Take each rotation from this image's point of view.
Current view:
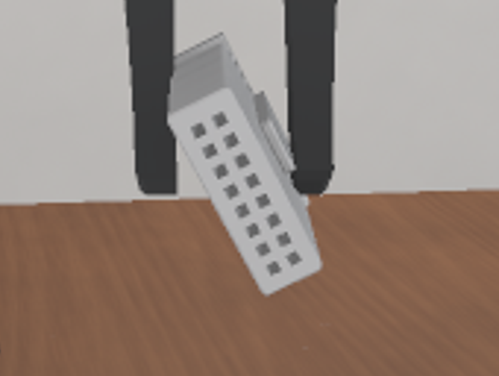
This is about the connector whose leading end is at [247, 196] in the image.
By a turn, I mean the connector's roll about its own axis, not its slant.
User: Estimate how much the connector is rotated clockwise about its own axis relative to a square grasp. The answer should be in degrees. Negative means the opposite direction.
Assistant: -27
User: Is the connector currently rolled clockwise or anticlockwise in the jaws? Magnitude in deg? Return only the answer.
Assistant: 27° anticlockwise
